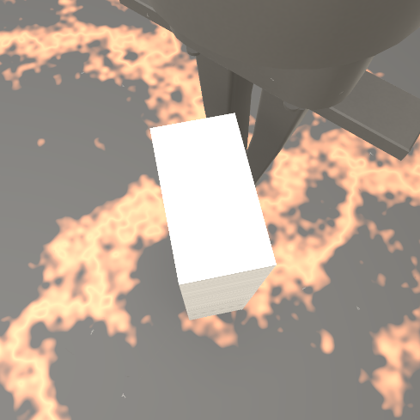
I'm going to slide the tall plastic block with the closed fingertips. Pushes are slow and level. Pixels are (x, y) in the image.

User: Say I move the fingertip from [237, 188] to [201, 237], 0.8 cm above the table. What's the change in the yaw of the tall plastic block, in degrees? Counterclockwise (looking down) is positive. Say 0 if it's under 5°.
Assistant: 17
